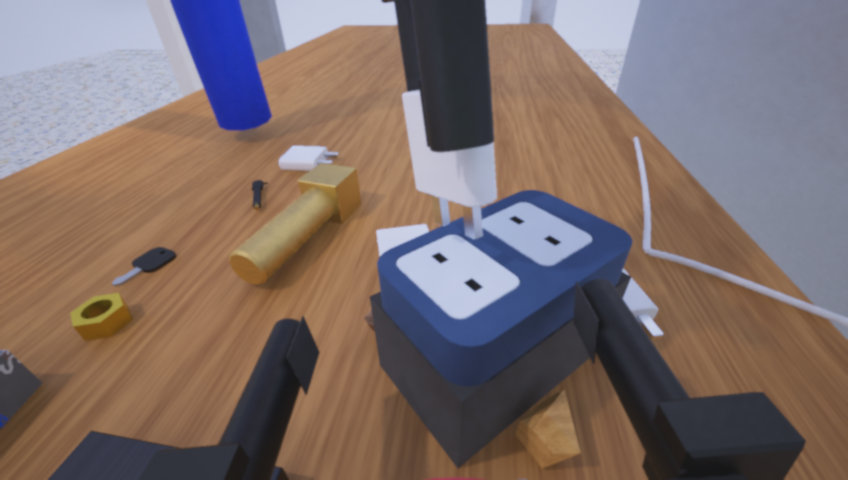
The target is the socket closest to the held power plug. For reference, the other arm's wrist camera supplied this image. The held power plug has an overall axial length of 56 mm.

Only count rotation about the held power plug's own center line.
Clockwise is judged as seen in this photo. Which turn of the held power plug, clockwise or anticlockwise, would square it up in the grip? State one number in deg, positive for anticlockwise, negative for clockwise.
-26

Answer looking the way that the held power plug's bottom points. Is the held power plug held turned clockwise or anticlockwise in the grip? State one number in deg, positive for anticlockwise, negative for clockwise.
26
